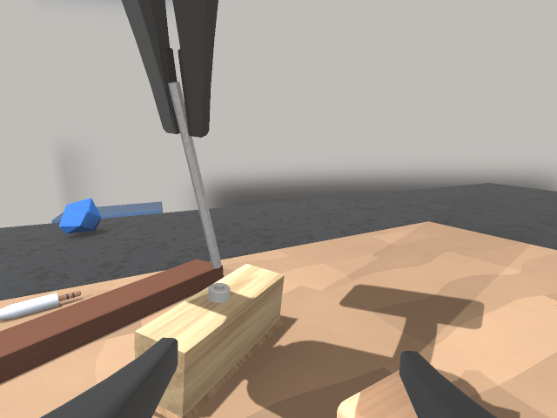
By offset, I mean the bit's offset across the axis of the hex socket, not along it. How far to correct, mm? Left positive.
-1.5 mm

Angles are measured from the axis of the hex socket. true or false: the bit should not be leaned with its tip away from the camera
true

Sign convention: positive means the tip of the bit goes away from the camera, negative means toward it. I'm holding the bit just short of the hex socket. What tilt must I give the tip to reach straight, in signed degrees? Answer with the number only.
-7.5

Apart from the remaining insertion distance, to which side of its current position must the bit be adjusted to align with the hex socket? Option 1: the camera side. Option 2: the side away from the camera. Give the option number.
1

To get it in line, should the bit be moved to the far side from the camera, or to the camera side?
To the camera side, 3.7 mm.

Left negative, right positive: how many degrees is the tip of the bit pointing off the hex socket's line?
14.2°

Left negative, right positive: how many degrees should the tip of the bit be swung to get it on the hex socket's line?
-14.2°
